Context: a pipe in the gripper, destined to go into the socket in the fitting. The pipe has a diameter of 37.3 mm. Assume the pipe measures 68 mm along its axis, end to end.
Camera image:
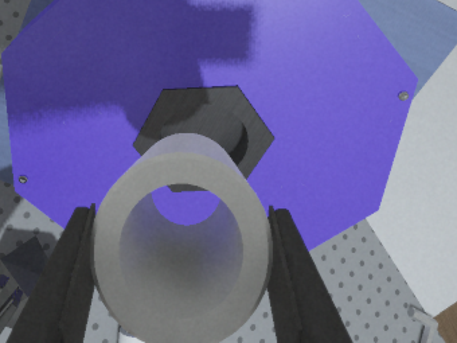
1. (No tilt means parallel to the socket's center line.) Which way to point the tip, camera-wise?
Toward the camera.
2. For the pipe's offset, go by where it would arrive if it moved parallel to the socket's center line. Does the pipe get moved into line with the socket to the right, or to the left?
right
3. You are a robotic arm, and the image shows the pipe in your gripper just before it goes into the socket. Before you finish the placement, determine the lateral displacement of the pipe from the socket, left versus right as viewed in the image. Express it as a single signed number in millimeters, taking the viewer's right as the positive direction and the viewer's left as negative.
-7 mm
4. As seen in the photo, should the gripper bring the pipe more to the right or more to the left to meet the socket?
It should bring it more to the right.
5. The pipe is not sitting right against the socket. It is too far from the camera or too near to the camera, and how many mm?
Too near to the camera, by 20 mm.
